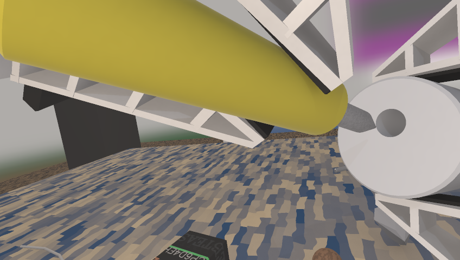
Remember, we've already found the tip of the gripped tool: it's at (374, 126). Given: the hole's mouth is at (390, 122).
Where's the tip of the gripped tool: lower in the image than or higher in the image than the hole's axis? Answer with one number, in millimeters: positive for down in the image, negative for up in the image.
1.5

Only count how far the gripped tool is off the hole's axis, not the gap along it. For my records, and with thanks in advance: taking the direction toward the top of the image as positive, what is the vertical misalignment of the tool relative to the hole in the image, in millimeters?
-1.5 mm

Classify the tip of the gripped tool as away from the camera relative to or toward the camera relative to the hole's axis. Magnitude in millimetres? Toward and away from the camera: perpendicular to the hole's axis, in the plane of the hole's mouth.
2.0 mm away

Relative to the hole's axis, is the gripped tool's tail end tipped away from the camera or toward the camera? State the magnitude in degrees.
7.7° toward

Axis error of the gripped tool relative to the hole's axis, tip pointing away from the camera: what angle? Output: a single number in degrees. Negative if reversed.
7.7

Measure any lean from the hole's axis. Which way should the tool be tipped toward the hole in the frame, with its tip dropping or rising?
rising

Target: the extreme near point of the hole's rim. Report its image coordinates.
(405, 124)

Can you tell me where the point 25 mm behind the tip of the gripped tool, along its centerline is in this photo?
(325, 108)

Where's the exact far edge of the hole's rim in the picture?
(375, 121)

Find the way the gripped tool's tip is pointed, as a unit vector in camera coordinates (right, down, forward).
[0.78, 0.15, 0.61]

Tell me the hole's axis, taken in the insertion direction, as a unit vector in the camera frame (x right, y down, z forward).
[0.87, 0.04, 0.49]

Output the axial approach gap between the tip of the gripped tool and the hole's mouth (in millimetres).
3.7

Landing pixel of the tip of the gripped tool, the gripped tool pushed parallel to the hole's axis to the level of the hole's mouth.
(381, 127)
